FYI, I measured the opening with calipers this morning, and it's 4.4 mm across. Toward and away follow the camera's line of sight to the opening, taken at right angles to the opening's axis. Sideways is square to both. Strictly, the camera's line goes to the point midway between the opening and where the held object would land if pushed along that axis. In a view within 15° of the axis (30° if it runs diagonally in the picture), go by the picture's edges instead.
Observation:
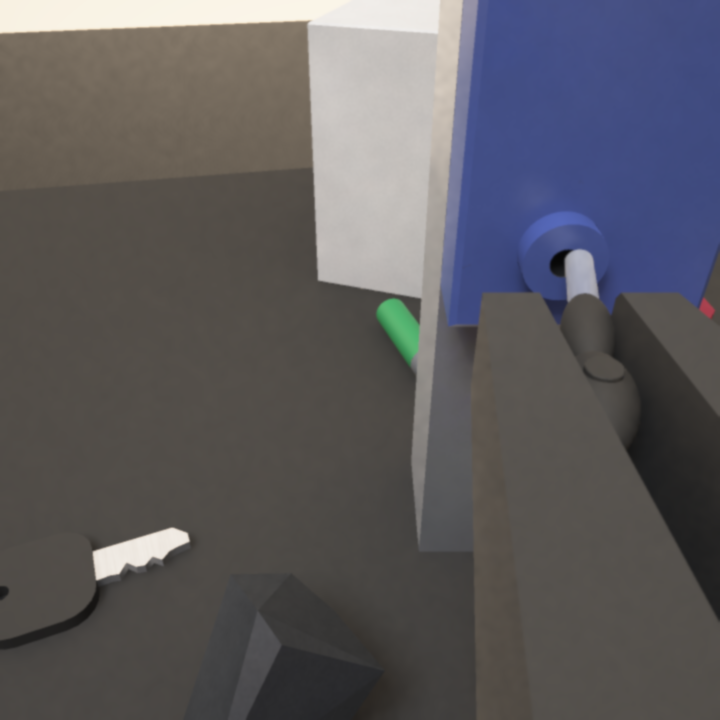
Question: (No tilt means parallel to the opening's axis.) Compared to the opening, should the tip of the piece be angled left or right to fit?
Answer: Left.
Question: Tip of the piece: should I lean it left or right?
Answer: Left.
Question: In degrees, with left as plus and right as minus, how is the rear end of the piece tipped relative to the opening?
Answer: +9°
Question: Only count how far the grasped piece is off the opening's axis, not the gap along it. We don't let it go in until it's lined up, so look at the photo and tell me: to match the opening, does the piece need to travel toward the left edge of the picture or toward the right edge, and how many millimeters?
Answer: Toward the left edge, 1.7 mm
